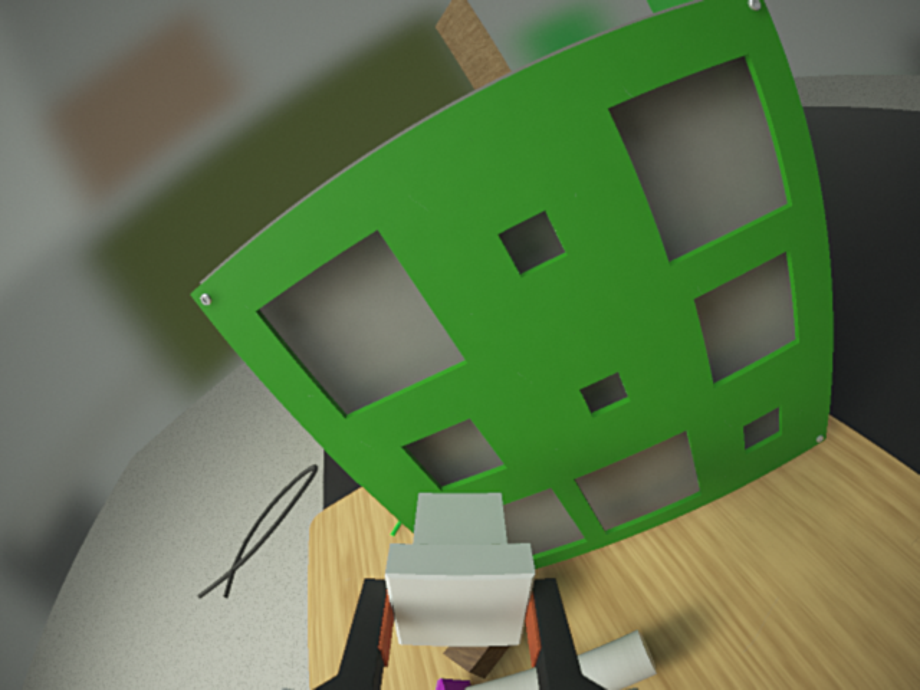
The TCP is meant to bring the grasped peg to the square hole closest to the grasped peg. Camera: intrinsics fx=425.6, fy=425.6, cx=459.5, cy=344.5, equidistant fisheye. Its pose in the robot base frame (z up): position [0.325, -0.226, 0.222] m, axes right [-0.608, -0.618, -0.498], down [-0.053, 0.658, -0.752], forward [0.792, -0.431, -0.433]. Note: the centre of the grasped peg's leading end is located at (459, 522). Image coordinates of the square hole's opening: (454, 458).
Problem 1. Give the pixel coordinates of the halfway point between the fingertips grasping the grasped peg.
(459, 592)
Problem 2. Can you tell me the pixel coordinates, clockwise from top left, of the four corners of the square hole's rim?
(400, 446), (469, 418), (507, 468), (441, 491)
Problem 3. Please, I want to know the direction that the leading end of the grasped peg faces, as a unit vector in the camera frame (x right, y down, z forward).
[0.00, -0.36, 0.93]
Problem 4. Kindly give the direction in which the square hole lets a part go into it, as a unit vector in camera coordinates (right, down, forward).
[0.02, -0.51, 0.86]
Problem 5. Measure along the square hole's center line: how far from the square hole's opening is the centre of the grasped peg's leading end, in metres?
0.0246 m
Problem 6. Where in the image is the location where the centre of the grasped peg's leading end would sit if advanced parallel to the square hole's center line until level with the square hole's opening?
(461, 476)
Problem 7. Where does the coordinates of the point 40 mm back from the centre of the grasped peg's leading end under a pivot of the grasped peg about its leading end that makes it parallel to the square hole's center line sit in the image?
(457, 614)
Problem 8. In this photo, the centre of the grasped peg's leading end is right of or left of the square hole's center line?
Right
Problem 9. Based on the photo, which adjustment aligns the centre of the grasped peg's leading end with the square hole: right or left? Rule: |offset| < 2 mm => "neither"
Left
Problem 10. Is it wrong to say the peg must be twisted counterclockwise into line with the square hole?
No
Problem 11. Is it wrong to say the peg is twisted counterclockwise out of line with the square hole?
Yes
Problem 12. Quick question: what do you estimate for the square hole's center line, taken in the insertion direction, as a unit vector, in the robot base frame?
[0.70, -0.72, 0.00]
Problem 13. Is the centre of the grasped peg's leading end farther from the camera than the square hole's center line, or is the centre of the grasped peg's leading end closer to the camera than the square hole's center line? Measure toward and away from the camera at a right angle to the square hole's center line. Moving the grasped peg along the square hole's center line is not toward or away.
Farther
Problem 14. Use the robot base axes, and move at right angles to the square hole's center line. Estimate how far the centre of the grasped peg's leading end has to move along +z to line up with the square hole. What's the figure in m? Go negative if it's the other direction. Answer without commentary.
0.0111
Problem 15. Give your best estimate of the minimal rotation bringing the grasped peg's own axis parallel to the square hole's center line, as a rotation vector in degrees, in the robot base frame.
[-6, -5, -6]
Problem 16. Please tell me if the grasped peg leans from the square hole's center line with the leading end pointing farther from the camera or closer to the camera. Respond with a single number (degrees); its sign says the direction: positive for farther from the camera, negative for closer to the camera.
10
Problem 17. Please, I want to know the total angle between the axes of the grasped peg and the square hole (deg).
10°
